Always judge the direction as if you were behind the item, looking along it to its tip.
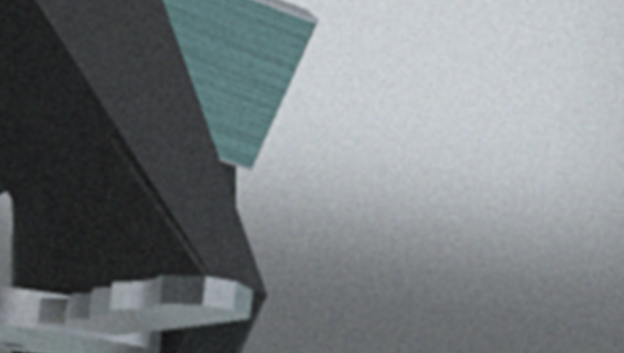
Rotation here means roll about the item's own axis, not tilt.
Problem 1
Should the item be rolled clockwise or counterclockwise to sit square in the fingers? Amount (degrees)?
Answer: Counterclockwise, 8°
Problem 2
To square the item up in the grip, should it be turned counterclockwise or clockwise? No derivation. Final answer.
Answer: Counterclockwise
